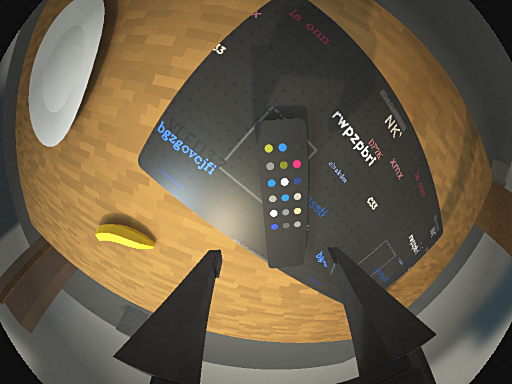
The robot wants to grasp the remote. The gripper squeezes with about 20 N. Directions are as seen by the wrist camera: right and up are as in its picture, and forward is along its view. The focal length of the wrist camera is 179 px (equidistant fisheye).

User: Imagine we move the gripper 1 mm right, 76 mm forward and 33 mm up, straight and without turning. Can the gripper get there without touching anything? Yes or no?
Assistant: No

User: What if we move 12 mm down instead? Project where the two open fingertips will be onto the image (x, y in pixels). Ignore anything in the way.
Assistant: (222, 272) and (323, 269)

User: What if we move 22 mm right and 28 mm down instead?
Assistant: (258, 295) and (349, 286)

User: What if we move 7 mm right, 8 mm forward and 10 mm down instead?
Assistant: (236, 265) and (329, 261)

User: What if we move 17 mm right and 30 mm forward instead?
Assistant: (252, 242) and (331, 238)

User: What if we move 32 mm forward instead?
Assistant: (229, 241) and (310, 239)

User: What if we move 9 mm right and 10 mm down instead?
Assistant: (237, 270) and (336, 265)

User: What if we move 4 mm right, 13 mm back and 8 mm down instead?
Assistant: (226, 276) and (337, 271)

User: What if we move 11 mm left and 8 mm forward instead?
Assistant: (207, 249) and (304, 249)
